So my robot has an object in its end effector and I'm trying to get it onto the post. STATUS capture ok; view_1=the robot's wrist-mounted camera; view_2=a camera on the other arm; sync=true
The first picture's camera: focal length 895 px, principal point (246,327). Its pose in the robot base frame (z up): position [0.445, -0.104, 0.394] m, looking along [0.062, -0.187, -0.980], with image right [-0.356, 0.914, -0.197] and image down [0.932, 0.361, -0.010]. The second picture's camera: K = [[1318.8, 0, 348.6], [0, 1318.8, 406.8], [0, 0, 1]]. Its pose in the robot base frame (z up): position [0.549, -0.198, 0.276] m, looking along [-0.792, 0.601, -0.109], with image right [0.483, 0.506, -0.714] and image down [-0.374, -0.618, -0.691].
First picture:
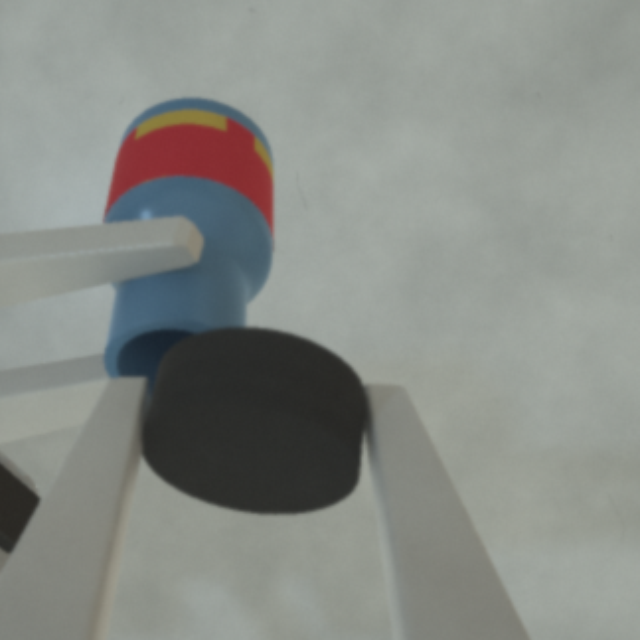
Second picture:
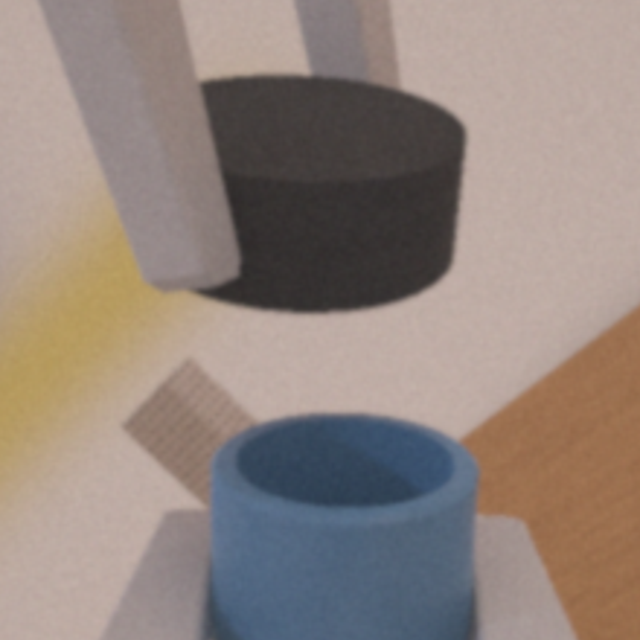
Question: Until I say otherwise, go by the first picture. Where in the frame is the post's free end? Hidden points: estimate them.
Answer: (174,368)

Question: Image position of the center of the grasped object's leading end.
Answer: (261,389)

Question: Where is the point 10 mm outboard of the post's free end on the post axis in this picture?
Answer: (168,420)

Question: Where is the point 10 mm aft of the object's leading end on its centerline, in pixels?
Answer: (250,455)

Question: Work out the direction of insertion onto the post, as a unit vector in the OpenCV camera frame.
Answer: [0.03, -0.73, 0.68]

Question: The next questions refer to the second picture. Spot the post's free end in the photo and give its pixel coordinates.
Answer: (345,460)

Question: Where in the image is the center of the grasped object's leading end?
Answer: (297,245)

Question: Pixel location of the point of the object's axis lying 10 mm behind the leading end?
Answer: (302,136)

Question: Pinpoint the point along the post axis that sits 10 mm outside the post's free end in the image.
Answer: (348,342)

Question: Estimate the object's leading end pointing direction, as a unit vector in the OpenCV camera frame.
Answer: [-0.06, 0.86, 0.50]

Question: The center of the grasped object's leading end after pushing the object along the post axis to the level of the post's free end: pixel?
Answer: (296,384)

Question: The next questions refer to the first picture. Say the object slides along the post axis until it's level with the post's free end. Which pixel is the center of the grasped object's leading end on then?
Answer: (262,318)

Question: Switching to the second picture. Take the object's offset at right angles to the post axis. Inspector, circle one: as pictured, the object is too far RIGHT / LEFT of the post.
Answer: Left

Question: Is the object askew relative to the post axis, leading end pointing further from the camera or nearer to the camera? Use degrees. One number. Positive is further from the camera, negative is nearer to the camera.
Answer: 9

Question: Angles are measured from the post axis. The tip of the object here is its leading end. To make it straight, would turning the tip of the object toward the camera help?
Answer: Yes

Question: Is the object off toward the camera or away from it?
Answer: away

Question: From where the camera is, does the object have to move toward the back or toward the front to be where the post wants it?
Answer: front

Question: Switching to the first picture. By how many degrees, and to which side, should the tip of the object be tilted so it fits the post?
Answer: 7° to the left

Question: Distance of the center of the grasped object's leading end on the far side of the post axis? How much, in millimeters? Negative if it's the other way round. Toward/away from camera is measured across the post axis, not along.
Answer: -12.4
